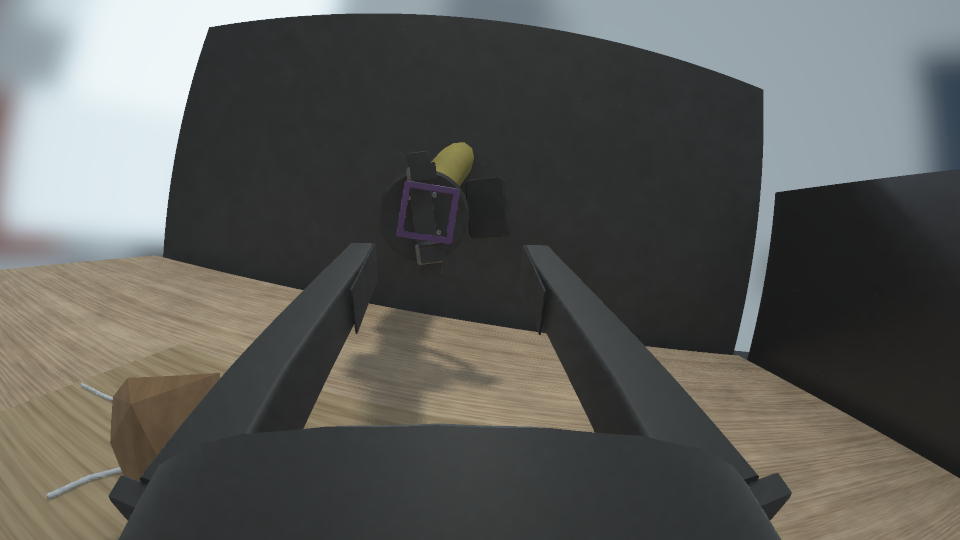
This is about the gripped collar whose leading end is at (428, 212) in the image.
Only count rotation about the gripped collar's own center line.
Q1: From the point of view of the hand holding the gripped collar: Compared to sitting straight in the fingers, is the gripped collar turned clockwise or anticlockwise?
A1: anticlockwise
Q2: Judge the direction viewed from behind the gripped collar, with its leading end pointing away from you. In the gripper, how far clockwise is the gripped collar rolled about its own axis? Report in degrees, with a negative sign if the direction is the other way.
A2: -15.7
